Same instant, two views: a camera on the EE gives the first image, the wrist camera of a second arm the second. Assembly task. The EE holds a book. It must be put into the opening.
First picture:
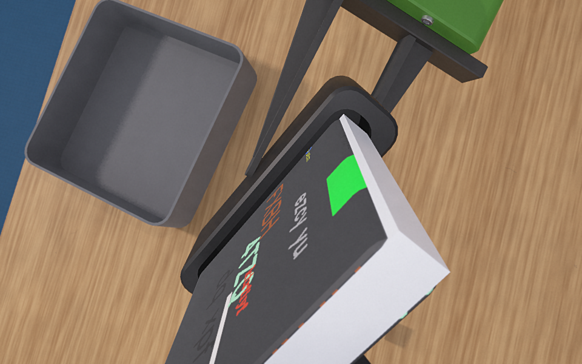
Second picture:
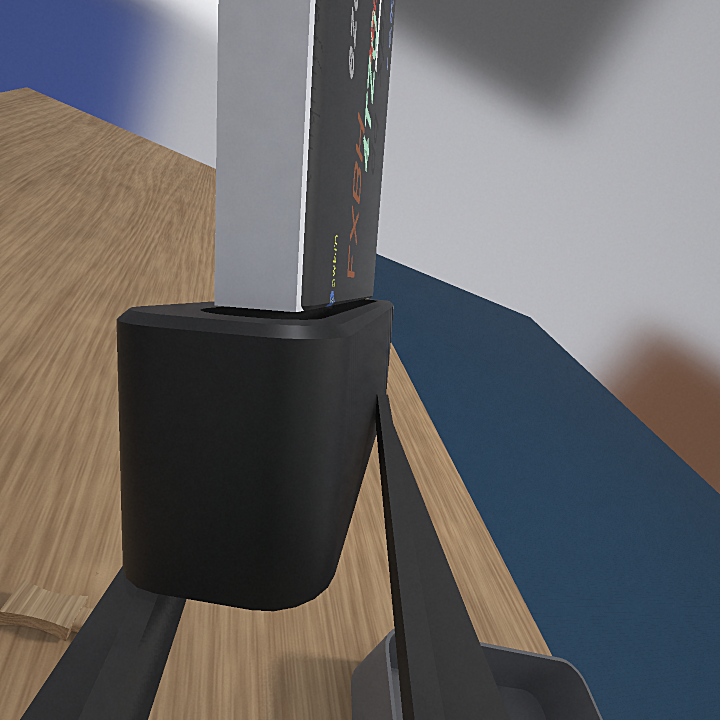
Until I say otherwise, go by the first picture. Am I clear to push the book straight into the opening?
Yes. It's lined up and straight, so guide it straight in.
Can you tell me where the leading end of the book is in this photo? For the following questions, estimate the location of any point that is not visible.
[276, 212]
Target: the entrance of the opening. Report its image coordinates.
[279, 209]
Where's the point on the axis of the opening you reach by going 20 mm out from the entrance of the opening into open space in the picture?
[276, 234]
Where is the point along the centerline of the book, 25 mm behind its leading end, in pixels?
[272, 246]
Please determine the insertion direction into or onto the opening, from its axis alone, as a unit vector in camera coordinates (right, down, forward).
[0.02, -0.33, 0.94]
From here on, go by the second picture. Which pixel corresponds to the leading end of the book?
[326, 299]
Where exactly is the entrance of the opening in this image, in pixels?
[324, 303]
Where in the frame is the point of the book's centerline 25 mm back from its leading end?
[333, 177]
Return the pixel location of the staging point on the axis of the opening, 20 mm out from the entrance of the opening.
[330, 205]
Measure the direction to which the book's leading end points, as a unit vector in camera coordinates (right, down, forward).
[-0.07, 0.98, 0.17]
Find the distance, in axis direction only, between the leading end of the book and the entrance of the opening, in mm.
0.7
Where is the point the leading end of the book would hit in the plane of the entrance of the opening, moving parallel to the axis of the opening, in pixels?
[326, 303]
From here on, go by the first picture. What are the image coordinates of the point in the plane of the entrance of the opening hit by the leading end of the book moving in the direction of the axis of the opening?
[276, 211]
